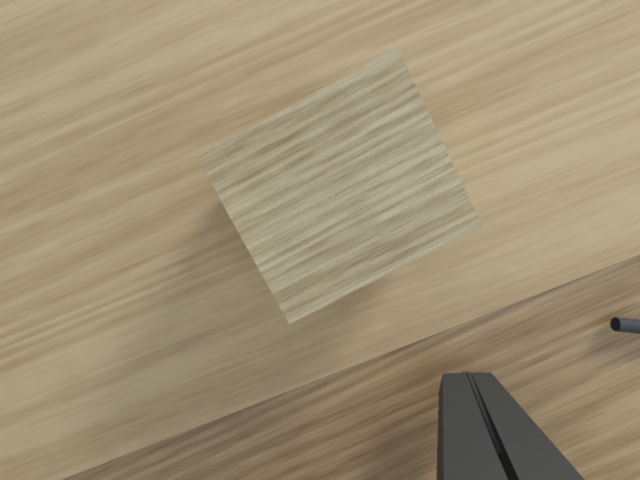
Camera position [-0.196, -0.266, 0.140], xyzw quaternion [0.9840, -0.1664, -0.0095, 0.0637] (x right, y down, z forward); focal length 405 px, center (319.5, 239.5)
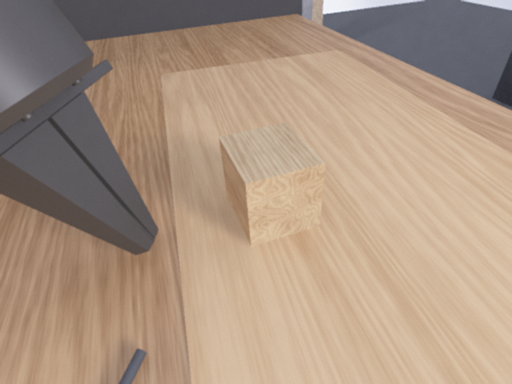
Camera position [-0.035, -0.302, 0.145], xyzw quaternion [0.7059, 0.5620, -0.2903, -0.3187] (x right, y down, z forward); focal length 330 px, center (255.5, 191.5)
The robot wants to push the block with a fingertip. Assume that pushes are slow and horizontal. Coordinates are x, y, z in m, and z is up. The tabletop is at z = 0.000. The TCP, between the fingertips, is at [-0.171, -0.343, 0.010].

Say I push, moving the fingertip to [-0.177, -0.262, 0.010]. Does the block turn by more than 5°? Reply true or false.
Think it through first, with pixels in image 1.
The push goes from [463, 379] to [371, 156].
In image 1, it goes mostly up.
The center of mass is at [336, 191].
The push's line passes right of the center of mass.
Pushing up, right of the center of mass, turns it counterclockwise.
Answer: true
